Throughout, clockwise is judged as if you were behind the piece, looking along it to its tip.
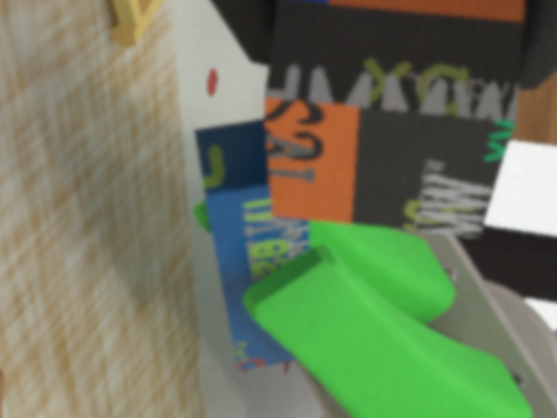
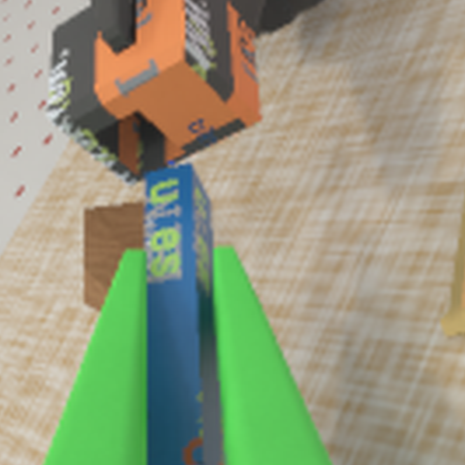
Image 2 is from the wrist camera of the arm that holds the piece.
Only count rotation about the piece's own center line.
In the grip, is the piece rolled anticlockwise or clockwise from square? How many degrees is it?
17.8 degrees anticlockwise

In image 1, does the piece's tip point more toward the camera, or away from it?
Toward
